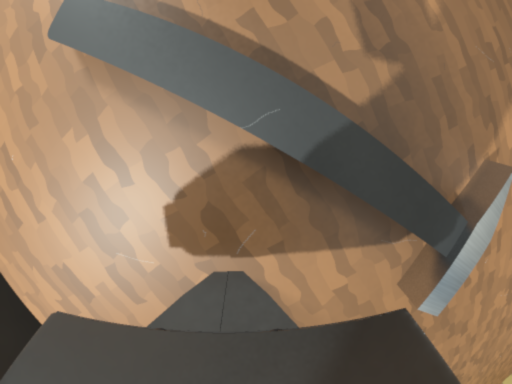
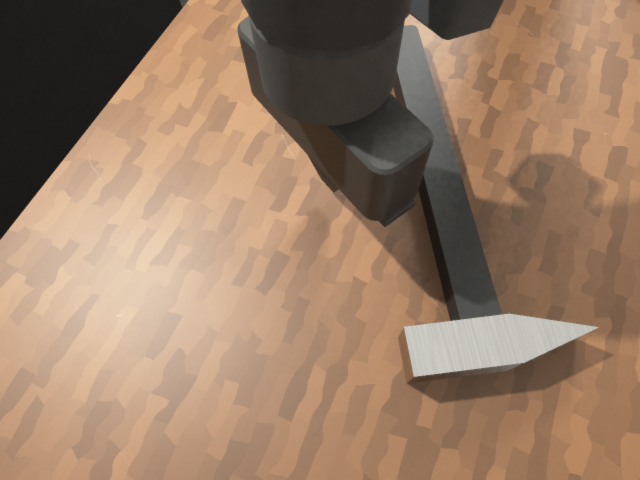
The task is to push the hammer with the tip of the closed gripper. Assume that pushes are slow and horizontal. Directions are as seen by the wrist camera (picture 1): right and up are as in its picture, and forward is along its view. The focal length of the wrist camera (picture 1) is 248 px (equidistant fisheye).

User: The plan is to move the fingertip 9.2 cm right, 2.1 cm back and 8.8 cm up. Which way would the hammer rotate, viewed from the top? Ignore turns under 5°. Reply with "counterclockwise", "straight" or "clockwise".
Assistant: clockwise
